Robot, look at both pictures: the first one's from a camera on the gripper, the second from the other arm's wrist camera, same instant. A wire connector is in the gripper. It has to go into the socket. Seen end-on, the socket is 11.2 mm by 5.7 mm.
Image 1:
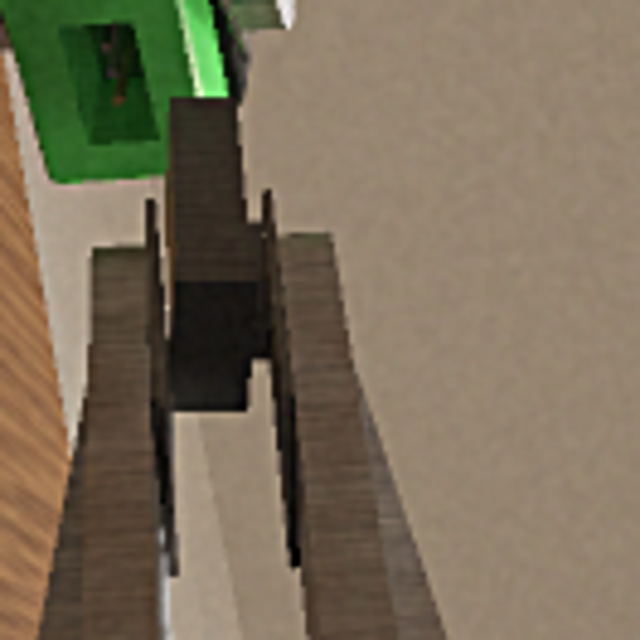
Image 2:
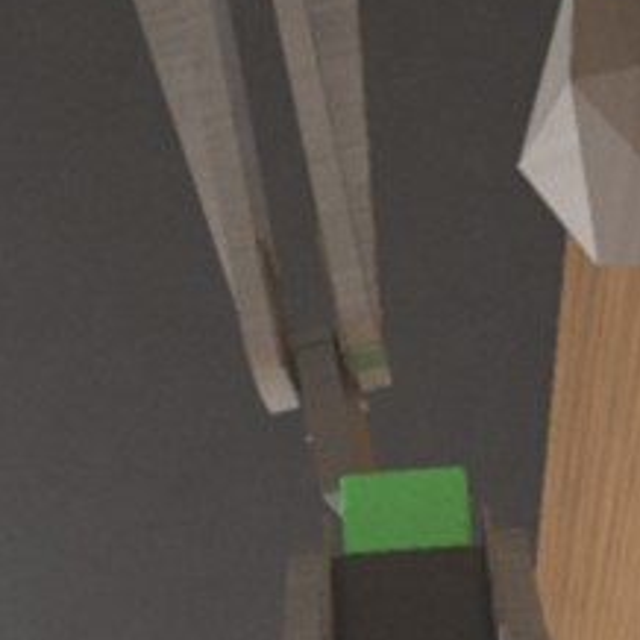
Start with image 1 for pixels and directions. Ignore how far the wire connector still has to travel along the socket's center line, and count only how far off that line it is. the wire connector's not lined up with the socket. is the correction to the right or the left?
to the left
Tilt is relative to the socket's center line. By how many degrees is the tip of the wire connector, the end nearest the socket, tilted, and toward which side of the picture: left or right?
7° to the left
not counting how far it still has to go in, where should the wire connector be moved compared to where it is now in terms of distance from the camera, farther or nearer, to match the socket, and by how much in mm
nearer, 2.9 mm
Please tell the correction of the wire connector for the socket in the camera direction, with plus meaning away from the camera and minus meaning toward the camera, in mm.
-2.9 mm
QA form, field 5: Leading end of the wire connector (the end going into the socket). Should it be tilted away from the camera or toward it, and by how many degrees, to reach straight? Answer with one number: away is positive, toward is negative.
-2°
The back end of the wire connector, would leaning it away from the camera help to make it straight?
Yes
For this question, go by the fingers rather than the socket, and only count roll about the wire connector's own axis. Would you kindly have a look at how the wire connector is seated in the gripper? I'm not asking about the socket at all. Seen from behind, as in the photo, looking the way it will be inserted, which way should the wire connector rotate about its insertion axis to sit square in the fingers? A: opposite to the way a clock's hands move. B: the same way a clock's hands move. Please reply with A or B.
A
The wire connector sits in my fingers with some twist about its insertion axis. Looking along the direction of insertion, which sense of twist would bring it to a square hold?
Counterclockwise
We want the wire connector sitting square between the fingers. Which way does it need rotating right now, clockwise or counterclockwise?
It needs rotating counterclockwise, by 6°.
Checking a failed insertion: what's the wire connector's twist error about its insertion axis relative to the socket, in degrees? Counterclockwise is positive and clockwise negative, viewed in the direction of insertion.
-12°
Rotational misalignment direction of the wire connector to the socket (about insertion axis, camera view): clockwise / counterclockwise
clockwise
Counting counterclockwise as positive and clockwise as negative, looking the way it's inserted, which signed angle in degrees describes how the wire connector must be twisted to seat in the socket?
12°
